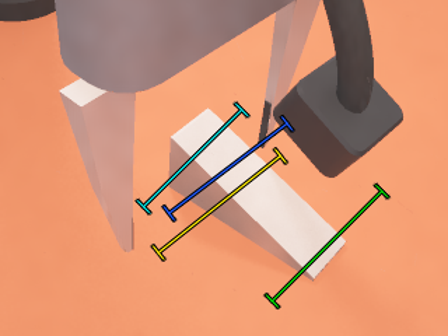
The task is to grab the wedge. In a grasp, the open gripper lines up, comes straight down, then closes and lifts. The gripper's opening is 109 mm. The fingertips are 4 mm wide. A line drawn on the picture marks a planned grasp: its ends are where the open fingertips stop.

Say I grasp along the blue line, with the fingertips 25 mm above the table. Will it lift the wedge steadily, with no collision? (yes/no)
yes
